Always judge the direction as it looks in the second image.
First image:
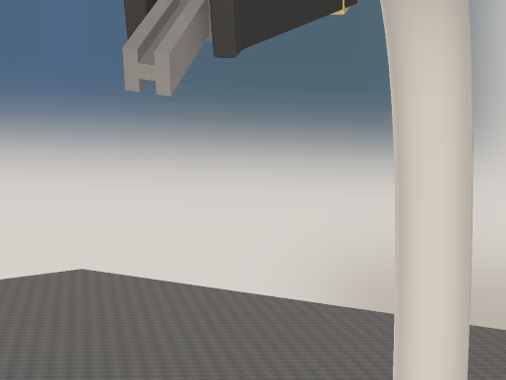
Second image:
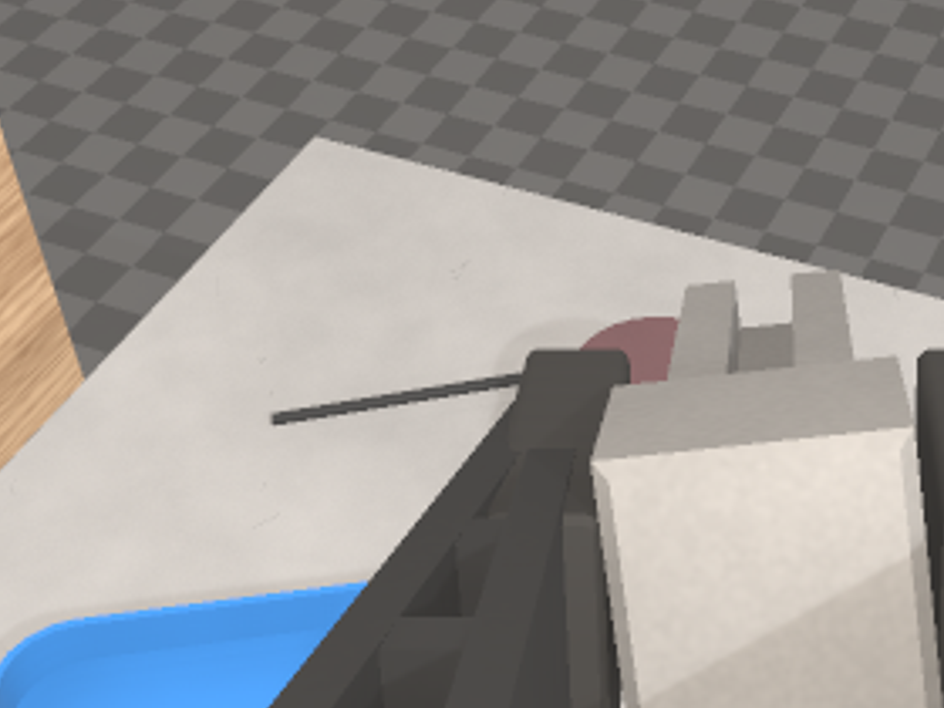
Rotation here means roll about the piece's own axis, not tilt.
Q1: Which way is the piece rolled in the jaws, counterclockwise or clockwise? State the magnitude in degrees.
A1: 6° counterclockwise
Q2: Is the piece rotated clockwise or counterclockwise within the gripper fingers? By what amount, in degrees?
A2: 6° counterclockwise
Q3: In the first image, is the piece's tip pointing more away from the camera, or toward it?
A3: Toward
